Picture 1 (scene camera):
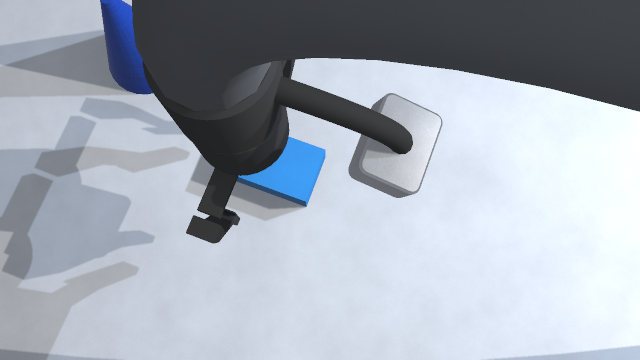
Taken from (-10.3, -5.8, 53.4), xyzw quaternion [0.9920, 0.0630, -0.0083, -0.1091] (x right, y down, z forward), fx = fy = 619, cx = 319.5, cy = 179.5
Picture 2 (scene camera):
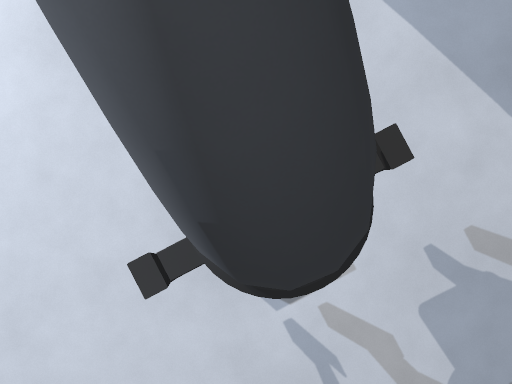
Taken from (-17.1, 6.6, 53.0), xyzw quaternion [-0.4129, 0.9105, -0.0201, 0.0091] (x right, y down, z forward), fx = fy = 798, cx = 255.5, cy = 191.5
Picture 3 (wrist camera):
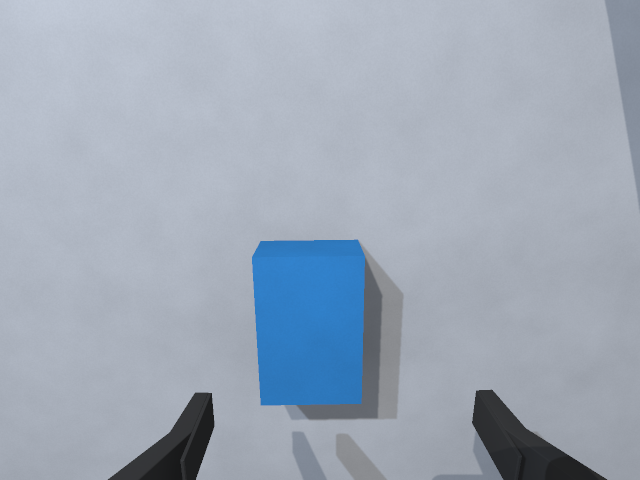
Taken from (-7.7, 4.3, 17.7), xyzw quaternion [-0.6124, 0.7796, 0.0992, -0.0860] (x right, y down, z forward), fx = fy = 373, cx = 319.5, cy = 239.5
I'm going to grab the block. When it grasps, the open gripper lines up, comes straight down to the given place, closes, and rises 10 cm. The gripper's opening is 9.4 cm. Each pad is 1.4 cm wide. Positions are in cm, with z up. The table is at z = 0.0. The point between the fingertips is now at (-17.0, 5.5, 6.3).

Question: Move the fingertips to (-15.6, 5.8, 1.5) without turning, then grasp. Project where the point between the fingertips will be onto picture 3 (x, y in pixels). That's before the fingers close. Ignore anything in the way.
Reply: (325, 313)

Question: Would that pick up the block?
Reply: Yes

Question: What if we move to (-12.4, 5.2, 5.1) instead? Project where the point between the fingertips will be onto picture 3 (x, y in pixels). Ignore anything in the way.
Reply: (321, 276)

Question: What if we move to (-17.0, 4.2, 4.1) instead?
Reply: (370, 365)
